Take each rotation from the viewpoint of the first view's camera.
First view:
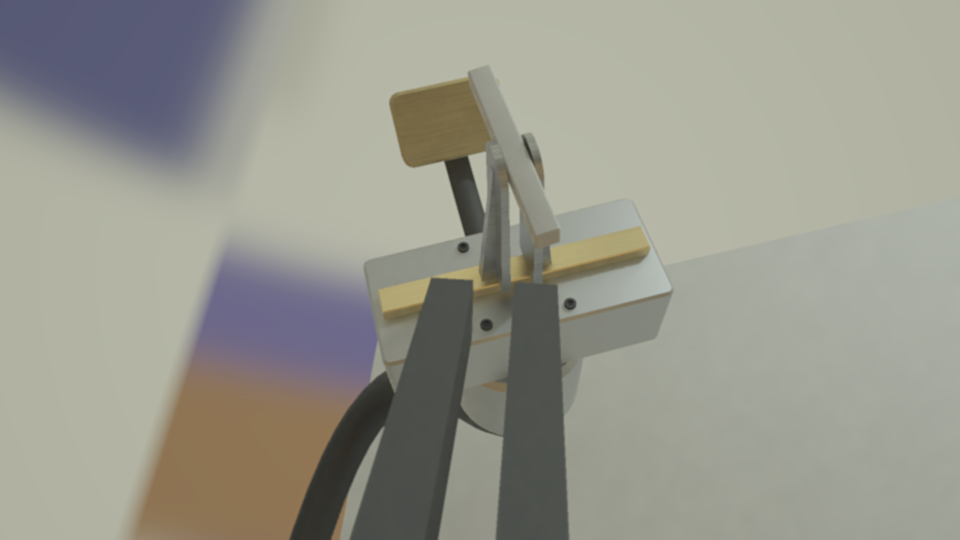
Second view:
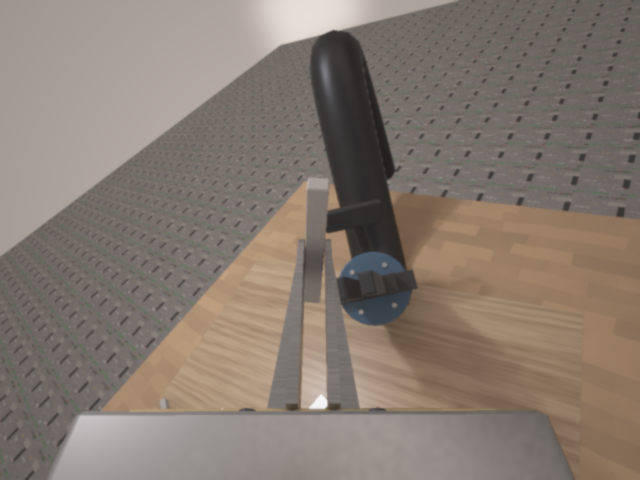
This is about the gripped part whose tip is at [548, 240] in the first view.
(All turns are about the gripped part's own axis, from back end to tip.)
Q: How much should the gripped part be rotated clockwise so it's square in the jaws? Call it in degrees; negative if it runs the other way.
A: 4.4
